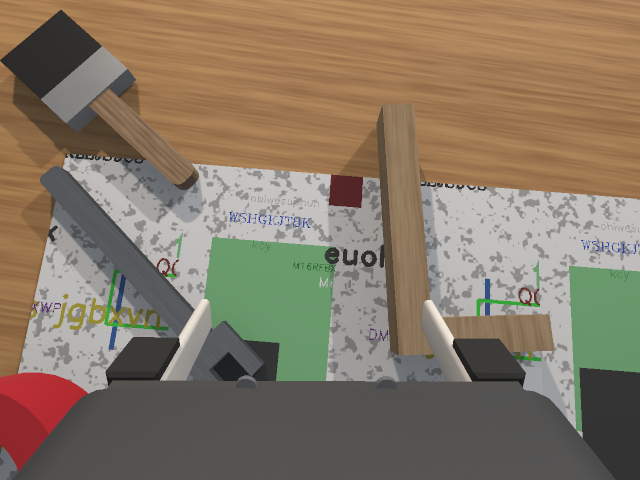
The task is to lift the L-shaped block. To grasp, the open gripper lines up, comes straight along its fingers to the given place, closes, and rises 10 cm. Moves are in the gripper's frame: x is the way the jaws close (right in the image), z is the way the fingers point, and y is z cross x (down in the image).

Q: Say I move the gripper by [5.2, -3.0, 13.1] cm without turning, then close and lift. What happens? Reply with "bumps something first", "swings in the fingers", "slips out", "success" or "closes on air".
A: success

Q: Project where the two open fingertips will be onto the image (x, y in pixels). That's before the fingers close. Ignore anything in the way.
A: [336, 177] and [454, 177]

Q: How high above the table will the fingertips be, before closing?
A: 0.6 cm
